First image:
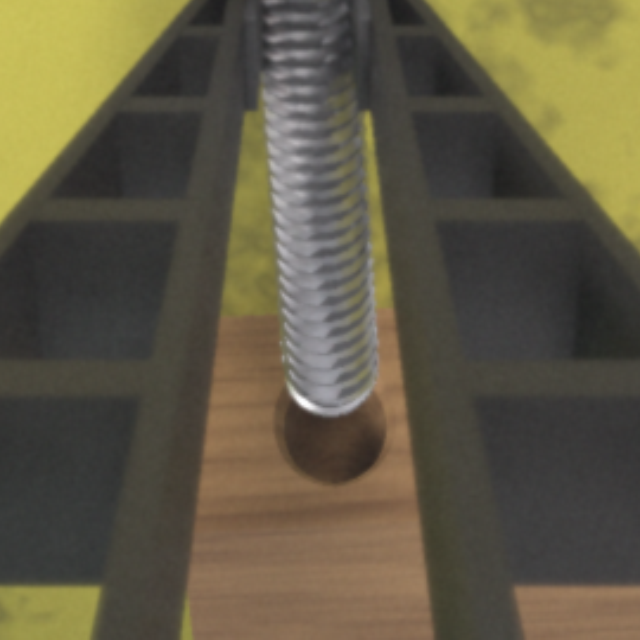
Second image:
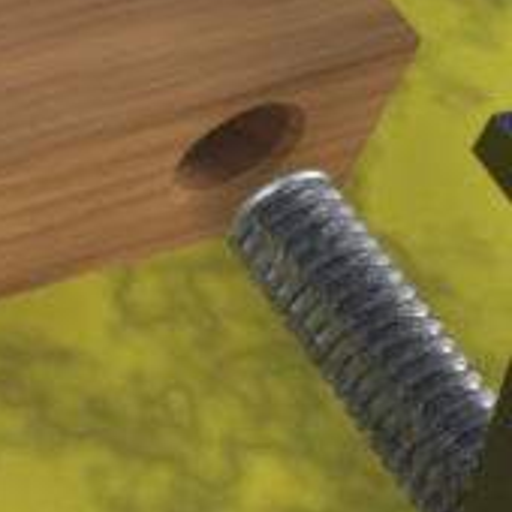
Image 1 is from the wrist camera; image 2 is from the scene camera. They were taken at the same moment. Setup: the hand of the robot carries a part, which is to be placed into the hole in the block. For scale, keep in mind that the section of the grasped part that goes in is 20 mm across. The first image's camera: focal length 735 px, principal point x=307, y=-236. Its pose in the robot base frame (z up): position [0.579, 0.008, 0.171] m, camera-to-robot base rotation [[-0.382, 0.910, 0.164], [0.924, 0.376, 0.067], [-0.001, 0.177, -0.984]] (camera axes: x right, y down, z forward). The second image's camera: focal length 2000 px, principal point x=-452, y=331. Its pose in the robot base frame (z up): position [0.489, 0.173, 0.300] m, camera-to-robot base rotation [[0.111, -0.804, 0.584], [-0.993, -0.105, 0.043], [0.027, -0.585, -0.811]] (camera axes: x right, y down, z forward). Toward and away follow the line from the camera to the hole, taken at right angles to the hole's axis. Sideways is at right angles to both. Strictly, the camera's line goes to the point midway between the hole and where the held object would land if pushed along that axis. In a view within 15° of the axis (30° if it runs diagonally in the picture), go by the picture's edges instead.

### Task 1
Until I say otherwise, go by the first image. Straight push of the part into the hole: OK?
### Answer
Yes. It's lined up and straight, so slide it straight in.
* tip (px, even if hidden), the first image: x=331, y=369
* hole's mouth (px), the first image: x=334, y=416
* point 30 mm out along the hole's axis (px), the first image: x=326, y=293
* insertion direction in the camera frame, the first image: [0.06, 0.98, 0.18]
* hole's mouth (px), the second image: x=237, y=155
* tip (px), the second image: x=275, y=206
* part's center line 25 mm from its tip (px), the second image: x=359, y=321
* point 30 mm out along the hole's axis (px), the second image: x=333, y=288
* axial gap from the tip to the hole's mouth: 12.1 mm
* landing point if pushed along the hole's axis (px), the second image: x=237, y=154
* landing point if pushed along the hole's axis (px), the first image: x=334, y=418
